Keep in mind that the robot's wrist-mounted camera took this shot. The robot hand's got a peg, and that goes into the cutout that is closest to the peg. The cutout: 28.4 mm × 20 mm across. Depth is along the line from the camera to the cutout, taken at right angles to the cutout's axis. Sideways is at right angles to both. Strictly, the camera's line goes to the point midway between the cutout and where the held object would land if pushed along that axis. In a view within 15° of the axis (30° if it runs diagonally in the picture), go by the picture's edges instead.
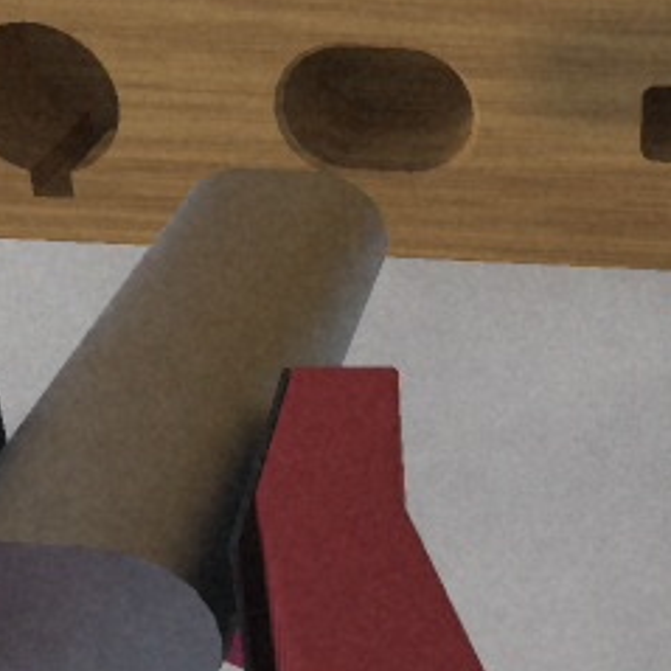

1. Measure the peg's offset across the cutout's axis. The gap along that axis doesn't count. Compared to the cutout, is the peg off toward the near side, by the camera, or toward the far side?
Toward the far side, 3 mm.

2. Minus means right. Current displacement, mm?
4 mm

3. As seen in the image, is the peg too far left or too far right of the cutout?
Too far left

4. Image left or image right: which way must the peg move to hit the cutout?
Image right
